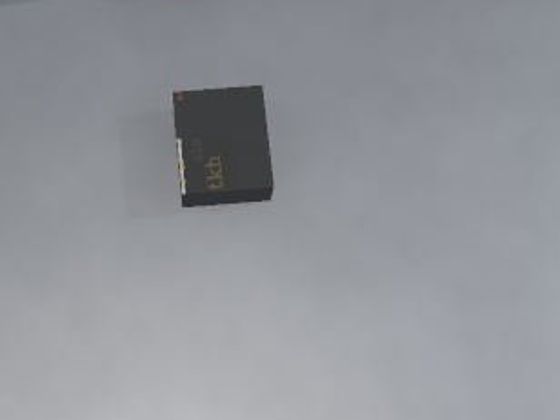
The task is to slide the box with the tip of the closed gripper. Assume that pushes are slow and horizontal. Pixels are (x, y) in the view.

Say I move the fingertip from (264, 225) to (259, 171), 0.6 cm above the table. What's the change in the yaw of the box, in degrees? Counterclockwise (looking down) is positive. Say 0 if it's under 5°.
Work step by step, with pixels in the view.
In the view, it goes mostly up.
The center of mass is at (222, 146). Projected to the push's height, it's at (221, 150).
The push's line passes right of the center of mass.
Pushing up, right of the center of mass, turns it counterclockwise.
Answer: 13
